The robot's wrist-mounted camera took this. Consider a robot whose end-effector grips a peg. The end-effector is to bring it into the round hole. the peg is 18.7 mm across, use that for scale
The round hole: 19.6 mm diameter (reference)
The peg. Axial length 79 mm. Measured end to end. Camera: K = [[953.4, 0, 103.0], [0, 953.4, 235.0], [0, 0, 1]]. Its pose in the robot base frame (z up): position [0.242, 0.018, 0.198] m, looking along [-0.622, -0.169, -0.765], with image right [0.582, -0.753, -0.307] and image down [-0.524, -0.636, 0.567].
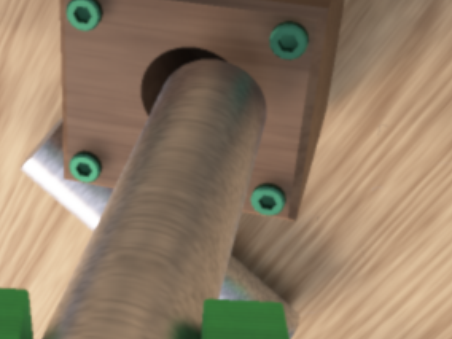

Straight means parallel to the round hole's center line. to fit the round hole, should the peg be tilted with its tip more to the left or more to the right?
right

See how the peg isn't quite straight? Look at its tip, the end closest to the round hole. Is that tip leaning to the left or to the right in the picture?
Left

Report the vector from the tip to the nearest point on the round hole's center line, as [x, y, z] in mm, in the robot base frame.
[-4.8, 2.7, 0.0]

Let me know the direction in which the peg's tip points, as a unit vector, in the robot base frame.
[-0.06, 0.02, -1.00]

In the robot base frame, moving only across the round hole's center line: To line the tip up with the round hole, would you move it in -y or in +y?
+y

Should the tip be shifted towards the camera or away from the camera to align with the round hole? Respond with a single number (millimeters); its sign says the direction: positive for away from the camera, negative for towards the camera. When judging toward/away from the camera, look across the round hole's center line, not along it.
4

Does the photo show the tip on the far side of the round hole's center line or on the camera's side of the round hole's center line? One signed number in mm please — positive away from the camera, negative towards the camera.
-4

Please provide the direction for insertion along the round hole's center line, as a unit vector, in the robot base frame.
[0.00, 0.00, -1.00]

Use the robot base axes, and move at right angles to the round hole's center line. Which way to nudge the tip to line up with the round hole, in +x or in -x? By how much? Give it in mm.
5 mm -x

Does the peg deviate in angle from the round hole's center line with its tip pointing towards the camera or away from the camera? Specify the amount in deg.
3° away

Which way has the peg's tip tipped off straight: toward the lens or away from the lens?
Away from the lens, by 3°.
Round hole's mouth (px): (192,97)
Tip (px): (212,109)
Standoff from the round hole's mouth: 7 mm
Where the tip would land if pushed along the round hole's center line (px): (221,90)
